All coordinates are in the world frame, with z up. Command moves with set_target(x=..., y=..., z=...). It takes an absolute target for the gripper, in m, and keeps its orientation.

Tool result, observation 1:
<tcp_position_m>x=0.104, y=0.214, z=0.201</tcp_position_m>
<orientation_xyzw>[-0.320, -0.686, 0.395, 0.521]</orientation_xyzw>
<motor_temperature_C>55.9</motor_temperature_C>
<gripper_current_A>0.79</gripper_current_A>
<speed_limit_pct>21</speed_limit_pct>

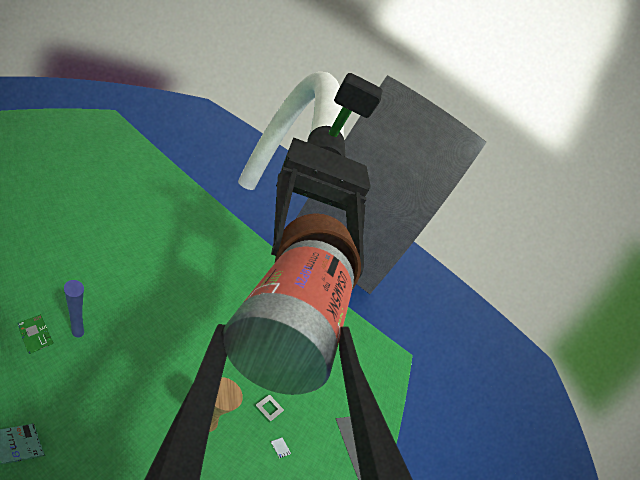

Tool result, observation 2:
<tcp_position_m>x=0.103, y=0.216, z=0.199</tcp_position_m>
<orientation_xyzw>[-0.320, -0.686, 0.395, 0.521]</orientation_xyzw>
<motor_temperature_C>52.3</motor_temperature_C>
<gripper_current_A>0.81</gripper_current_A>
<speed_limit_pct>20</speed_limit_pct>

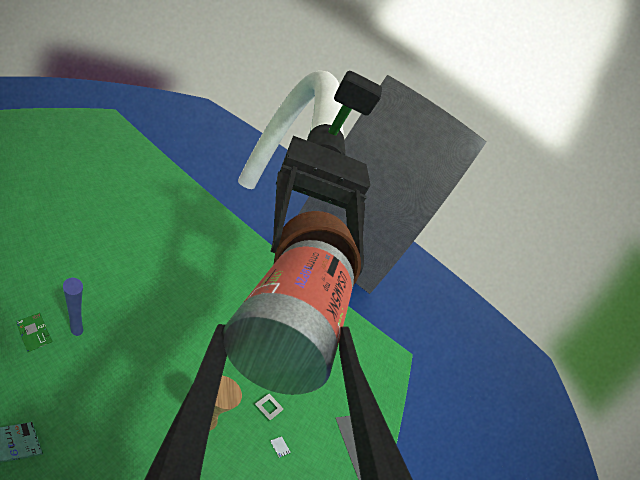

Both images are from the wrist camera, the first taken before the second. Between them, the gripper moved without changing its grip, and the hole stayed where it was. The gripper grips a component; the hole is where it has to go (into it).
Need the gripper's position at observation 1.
x=0.104, y=0.214, z=0.201

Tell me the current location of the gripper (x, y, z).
x=0.103, y=0.216, z=0.199
